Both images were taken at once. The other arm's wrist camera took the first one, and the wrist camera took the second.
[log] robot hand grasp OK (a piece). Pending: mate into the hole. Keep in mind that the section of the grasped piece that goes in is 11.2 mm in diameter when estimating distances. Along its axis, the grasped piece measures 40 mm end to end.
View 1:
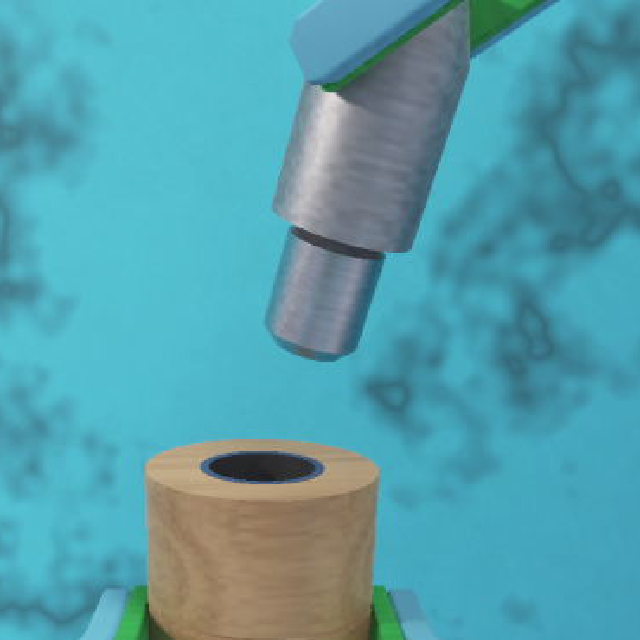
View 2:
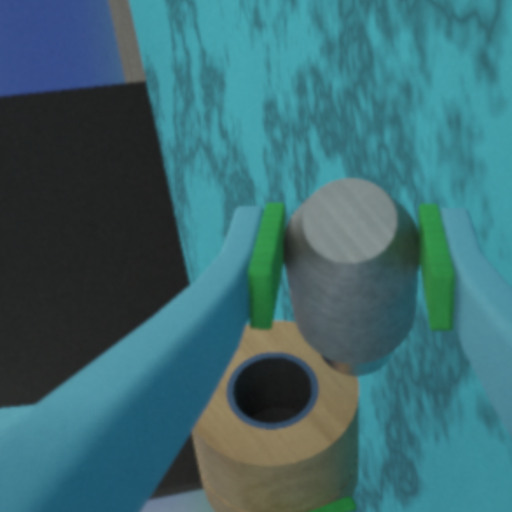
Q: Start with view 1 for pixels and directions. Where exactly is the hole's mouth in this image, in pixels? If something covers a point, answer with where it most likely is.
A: (262, 467)
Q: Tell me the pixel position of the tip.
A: (306, 348)
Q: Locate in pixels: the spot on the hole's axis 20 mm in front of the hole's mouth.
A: (265, 278)
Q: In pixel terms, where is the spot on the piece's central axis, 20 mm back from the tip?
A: (358, 170)
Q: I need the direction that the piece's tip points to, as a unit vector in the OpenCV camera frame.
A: [-0.26, 0.83, 0.50]
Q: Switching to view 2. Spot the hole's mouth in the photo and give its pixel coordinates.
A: (272, 389)
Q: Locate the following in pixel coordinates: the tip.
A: (356, 342)
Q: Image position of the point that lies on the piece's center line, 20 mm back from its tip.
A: (353, 288)
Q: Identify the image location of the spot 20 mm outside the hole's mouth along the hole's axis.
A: (264, 307)
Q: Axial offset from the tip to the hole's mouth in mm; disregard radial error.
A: 11.1 mm
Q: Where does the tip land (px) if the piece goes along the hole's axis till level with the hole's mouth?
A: (356, 386)
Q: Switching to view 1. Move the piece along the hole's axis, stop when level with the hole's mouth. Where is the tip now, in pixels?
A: (303, 442)
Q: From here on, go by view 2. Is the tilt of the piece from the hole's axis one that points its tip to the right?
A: yes
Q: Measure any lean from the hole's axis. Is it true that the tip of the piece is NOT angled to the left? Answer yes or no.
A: yes
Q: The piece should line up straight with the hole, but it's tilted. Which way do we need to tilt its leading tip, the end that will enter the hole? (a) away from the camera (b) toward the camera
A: b
